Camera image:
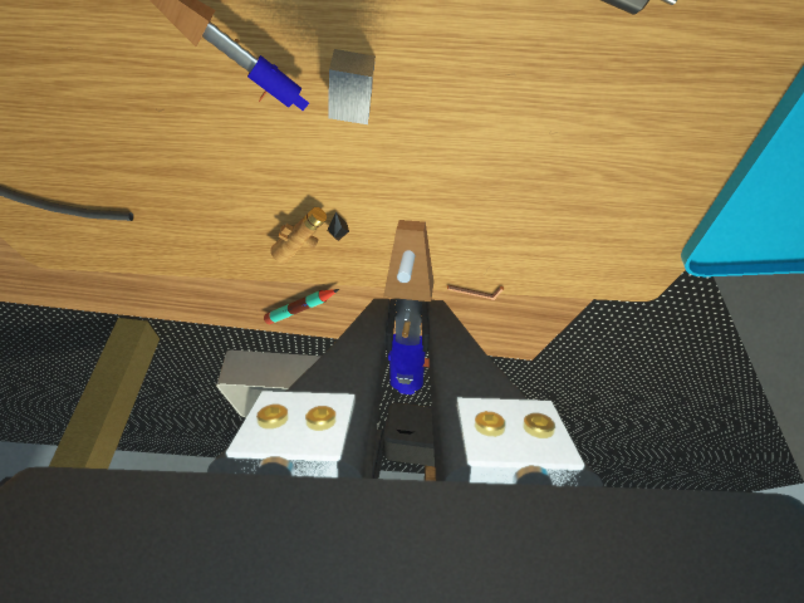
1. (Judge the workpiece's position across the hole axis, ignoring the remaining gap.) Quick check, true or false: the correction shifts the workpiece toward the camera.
True
